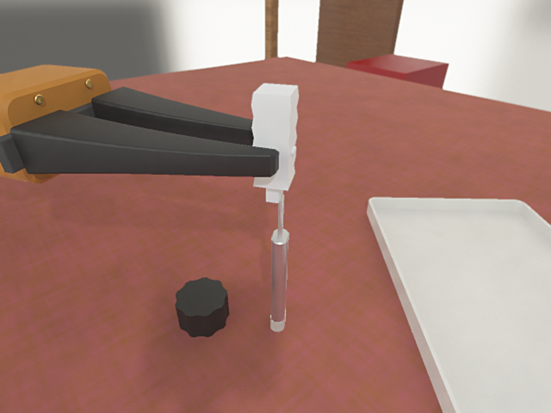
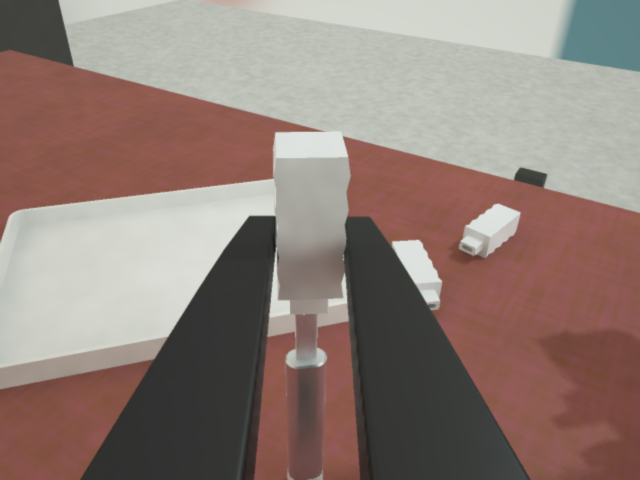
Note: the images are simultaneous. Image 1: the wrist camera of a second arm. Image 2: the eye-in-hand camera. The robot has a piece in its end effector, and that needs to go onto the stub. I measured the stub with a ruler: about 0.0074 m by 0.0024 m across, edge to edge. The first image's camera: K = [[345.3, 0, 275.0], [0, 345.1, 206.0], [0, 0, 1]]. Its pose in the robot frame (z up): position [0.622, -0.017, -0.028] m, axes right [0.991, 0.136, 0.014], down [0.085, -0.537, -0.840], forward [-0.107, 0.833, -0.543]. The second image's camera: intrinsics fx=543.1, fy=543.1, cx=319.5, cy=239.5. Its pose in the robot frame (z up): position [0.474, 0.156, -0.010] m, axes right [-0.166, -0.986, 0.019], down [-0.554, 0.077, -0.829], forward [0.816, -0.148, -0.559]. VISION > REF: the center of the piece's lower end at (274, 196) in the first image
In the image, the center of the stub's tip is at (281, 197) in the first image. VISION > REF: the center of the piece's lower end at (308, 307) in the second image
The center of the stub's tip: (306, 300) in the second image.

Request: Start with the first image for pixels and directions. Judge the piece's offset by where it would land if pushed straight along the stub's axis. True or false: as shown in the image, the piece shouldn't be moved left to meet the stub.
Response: True

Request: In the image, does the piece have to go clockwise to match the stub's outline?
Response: No.

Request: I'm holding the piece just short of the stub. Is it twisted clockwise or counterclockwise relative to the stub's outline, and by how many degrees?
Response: Clockwise, 5 degrees.

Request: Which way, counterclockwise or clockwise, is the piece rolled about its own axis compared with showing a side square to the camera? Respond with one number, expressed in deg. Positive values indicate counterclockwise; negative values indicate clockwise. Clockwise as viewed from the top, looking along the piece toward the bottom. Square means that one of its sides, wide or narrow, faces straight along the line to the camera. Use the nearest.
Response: -13
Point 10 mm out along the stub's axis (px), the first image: (281, 180)
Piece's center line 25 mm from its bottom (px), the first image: (275, 152)
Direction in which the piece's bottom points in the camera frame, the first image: [-0.01, 0.84, 0.54]
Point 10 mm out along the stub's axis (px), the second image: (306, 275)
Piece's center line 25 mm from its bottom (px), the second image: (309, 241)
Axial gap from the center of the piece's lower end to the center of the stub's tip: 0.0002 m
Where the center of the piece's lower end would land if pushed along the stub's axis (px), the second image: (308, 307)
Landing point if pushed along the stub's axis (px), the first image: (274, 197)
